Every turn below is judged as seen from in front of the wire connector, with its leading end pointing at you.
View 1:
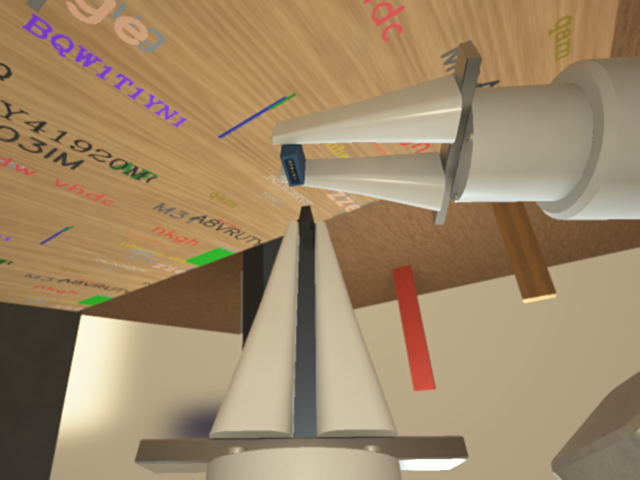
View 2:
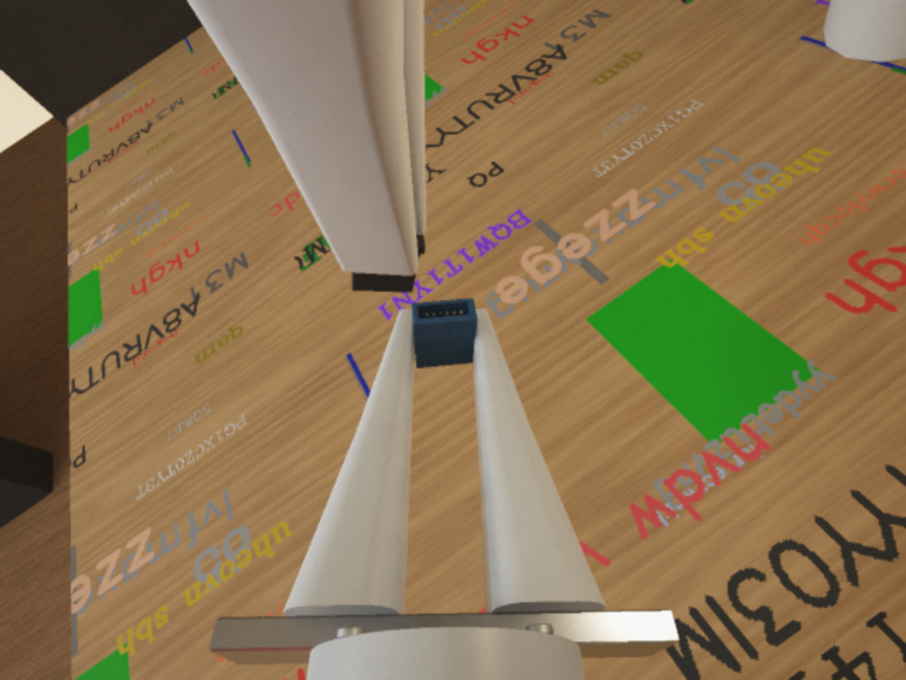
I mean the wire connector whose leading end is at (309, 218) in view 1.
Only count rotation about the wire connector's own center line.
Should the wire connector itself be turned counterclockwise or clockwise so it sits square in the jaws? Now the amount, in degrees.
14° counterclockwise
